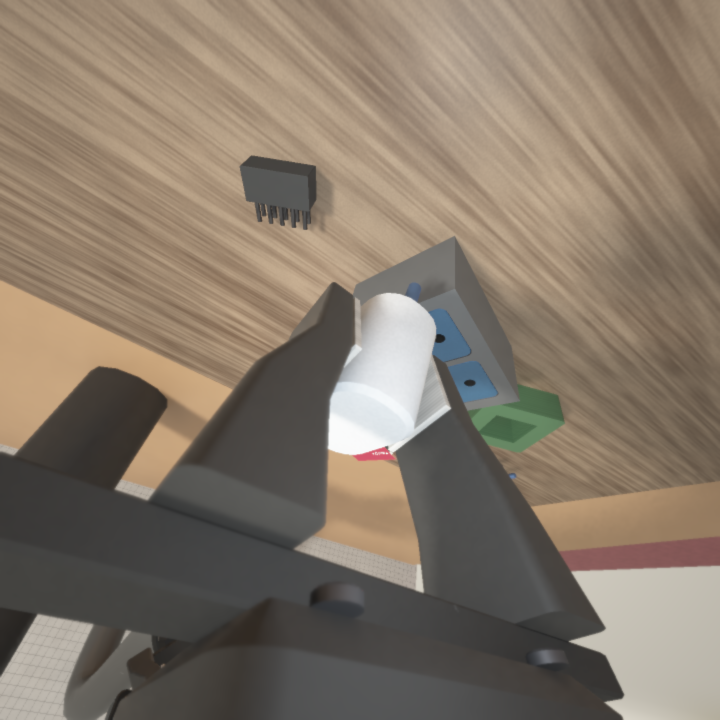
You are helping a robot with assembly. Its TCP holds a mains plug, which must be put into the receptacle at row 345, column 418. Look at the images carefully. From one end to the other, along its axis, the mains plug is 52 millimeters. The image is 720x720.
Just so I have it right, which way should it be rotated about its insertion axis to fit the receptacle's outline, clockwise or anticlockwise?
Clockwise
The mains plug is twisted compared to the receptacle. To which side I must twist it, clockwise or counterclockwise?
Clockwise
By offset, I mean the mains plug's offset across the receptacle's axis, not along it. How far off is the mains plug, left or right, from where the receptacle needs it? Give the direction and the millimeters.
10.8 mm left
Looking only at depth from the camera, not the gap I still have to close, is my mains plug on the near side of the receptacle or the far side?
It's on the near side.
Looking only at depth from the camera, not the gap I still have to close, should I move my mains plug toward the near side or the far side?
Toward the far side.
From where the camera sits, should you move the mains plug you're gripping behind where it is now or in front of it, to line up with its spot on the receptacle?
Behind
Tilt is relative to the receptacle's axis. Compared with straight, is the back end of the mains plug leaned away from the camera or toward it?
Toward the camera
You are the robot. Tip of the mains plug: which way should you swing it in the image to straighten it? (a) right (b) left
b
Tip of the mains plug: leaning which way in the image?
Right
